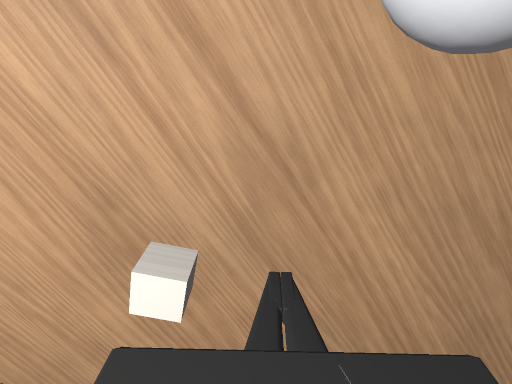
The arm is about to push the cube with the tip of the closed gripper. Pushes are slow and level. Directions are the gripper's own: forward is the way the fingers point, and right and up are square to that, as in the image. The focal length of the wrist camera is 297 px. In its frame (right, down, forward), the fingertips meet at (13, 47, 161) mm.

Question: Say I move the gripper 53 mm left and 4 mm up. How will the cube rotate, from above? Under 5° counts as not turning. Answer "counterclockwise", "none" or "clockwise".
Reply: counterclockwise
